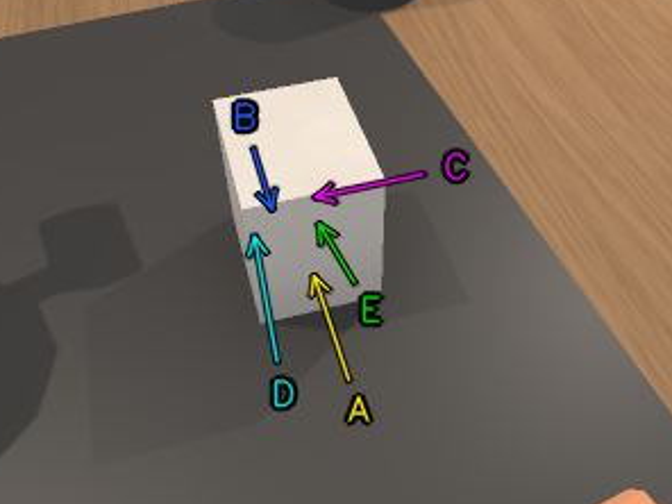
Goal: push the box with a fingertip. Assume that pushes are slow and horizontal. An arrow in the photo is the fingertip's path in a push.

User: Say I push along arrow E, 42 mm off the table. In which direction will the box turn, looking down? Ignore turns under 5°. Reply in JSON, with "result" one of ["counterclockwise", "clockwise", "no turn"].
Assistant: {"result": "no turn"}
